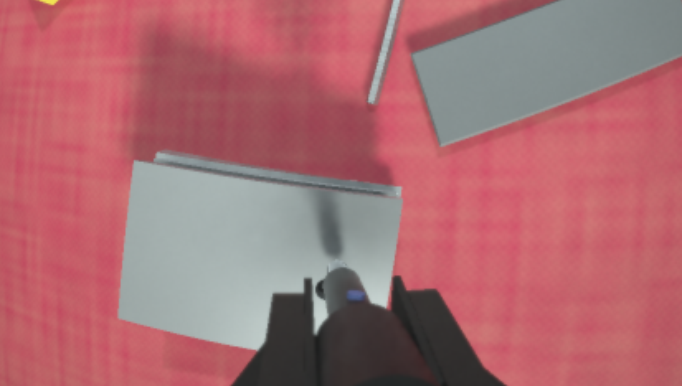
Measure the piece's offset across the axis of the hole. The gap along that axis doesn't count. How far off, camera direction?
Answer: 6 mm too close to the camera.
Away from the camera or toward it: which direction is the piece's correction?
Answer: Away from the camera.
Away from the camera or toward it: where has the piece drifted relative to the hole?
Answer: Toward it
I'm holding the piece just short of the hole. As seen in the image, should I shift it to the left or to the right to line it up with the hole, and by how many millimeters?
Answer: To the left, 2 mm
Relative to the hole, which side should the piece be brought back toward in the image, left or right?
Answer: Left
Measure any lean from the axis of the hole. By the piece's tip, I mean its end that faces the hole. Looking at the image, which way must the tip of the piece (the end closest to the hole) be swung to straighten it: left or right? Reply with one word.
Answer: right
